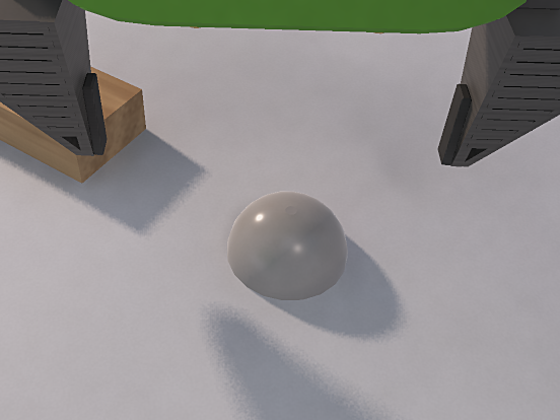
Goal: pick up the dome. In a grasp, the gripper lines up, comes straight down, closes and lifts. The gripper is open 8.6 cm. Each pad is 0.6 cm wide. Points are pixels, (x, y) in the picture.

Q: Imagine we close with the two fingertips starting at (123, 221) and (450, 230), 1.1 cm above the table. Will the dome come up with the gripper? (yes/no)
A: no
